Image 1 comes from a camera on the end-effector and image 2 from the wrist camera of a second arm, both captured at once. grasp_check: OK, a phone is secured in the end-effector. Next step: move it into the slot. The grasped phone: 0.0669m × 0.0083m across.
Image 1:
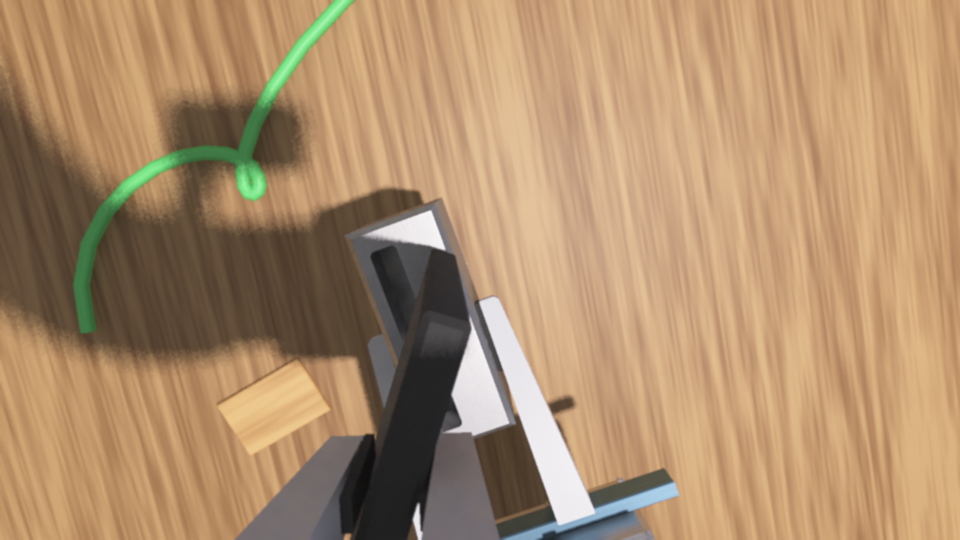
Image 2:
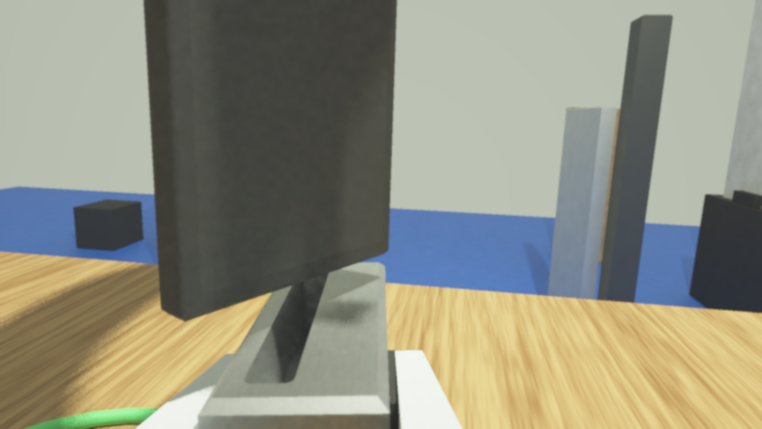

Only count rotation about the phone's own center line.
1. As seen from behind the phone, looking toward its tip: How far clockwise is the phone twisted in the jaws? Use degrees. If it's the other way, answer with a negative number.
19

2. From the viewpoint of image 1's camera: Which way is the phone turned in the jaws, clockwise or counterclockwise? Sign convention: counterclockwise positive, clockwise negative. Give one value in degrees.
-19

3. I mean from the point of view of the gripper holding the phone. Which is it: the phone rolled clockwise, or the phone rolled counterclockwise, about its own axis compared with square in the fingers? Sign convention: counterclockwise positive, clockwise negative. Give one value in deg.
-19

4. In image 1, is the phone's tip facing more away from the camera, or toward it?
Away

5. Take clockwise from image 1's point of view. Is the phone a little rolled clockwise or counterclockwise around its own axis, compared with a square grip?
Clockwise
